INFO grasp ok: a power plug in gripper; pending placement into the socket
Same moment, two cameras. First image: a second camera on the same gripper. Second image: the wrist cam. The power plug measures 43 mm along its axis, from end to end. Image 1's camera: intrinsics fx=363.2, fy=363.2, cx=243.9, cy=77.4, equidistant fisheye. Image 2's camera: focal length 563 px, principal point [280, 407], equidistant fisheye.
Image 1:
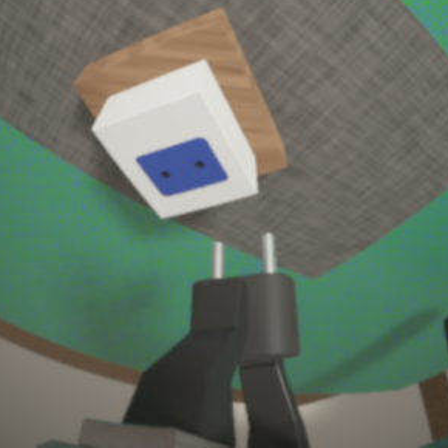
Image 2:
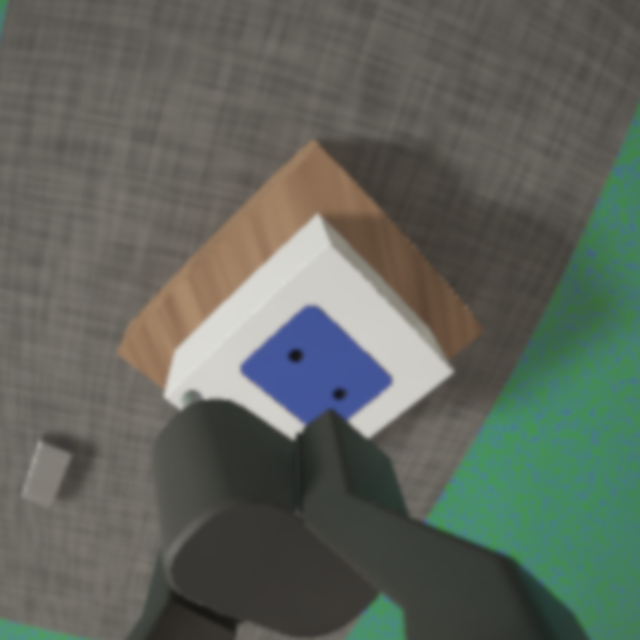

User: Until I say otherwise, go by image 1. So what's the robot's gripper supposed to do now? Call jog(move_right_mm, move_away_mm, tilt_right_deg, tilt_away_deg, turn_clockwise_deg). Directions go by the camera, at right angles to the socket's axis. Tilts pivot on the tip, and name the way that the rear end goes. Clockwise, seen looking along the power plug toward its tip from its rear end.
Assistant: jog(-26.5, 16.3, -1, -13, 1)
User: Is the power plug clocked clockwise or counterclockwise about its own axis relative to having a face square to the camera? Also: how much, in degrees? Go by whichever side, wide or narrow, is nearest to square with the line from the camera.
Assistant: 23° counterclockwise
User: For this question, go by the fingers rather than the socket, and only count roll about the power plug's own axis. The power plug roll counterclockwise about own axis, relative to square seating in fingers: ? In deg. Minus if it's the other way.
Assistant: 0
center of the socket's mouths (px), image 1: [182, 169]
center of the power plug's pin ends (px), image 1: [242, 239]
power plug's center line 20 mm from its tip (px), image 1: [243, 292]
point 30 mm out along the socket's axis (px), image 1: [175, 217]
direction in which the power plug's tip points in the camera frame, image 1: [-0.01, -0.67, 0.74]
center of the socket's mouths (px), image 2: [318, 375]
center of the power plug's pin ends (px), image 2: [228, 422]
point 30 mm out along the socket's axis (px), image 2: [329, 437]
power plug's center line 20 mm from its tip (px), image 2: [250, 482]
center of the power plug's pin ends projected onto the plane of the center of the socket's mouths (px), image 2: [236, 313]
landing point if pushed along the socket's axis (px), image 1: [239, 148]
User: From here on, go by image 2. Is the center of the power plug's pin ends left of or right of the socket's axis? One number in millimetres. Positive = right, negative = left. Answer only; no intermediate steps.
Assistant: -22
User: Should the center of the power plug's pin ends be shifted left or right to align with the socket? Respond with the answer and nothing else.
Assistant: right
